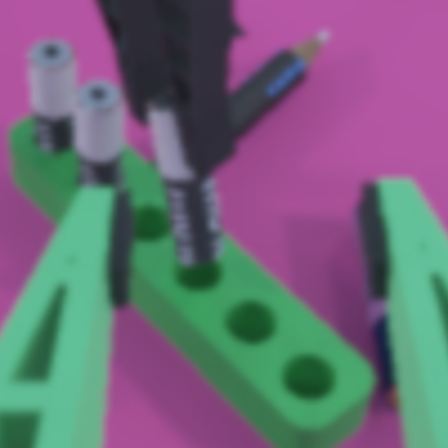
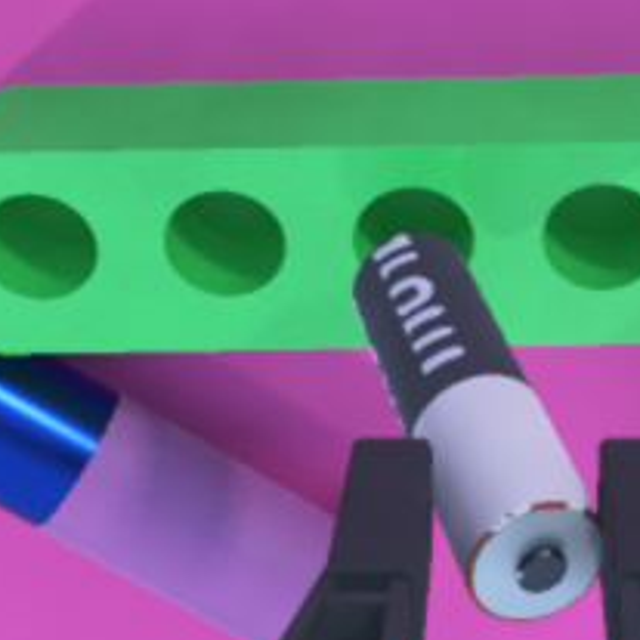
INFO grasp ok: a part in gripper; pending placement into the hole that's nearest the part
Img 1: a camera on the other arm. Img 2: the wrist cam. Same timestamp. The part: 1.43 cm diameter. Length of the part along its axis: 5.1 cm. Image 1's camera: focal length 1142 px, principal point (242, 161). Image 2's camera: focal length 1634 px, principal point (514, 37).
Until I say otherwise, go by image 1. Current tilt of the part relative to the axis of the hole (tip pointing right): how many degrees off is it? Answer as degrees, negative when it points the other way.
10.7
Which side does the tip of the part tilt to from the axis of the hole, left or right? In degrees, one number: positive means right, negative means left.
10.7
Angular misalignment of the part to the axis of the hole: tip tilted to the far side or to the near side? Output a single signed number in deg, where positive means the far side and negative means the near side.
-14.0
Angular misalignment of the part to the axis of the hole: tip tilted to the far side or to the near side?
near side
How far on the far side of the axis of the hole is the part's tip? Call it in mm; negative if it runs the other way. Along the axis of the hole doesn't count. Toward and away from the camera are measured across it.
0.3
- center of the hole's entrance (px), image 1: (197, 271)
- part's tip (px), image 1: (200, 251)
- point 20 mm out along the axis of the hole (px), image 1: (200, 226)
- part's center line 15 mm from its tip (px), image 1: (192, 208)
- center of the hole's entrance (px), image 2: (413, 241)
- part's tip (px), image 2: (409, 282)
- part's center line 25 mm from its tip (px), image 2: (466, 406)
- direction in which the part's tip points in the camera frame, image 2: [-0.30, -0.40, 0.87]
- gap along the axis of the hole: 8.9 mm
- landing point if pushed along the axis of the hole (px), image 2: (413, 244)
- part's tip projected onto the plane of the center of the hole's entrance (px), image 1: (199, 270)
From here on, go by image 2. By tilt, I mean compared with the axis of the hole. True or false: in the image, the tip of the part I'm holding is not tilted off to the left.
False
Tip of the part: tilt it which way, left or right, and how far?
17.5° to the right
